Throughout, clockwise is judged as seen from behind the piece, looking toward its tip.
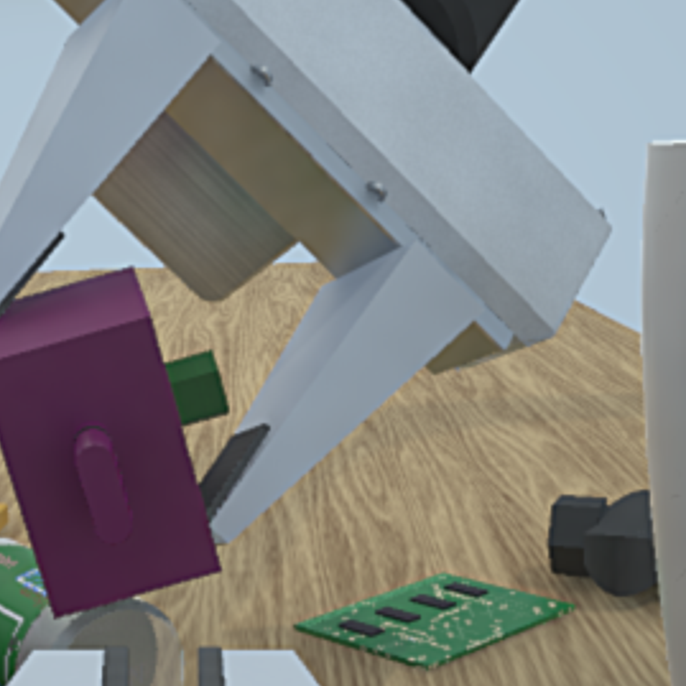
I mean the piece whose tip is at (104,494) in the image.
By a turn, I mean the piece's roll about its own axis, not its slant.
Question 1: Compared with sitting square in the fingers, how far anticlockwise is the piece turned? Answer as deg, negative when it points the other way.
31
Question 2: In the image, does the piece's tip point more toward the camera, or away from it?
Toward
